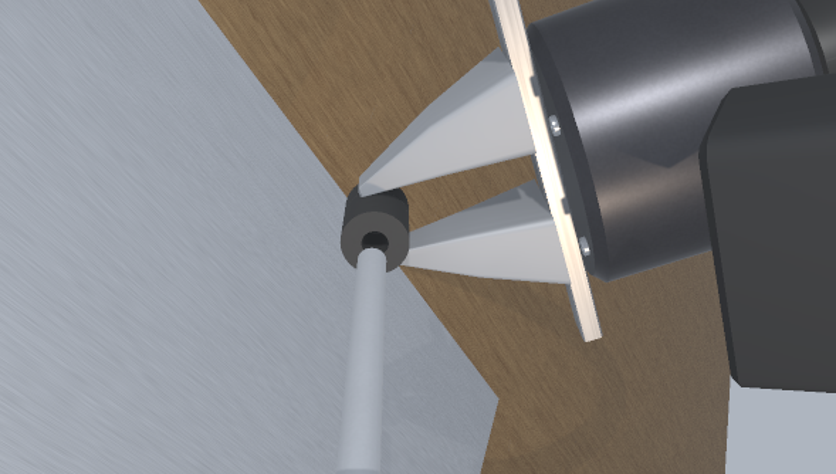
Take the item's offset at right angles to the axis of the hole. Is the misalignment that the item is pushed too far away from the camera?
No
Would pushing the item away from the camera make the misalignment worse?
No
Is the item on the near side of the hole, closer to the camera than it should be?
Yes
